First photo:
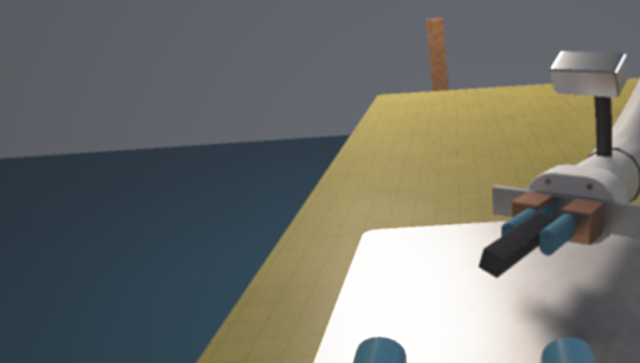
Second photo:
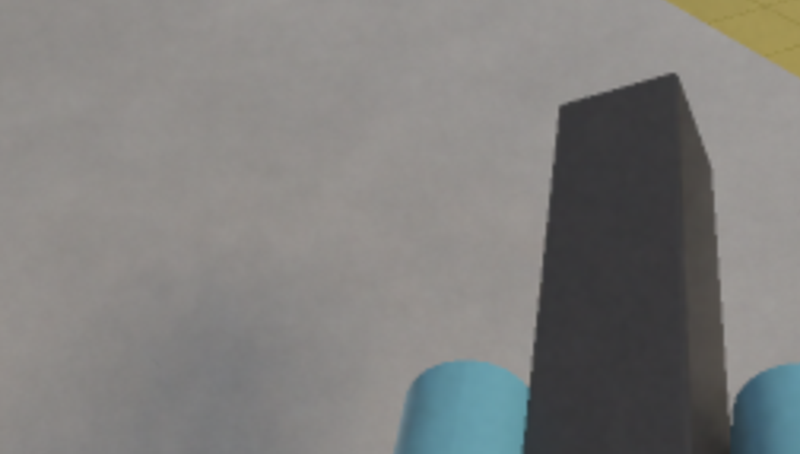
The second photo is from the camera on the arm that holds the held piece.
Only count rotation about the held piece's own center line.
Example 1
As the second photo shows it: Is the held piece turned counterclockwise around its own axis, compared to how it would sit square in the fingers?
Yes
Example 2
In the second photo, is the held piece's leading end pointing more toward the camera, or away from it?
Away
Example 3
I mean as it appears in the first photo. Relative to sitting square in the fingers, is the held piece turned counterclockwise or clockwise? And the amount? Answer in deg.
19° clockwise
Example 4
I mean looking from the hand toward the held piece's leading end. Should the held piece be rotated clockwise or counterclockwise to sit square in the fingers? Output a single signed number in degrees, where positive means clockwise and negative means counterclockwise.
19
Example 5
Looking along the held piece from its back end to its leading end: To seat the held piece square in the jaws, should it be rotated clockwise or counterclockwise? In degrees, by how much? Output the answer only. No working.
19° clockwise
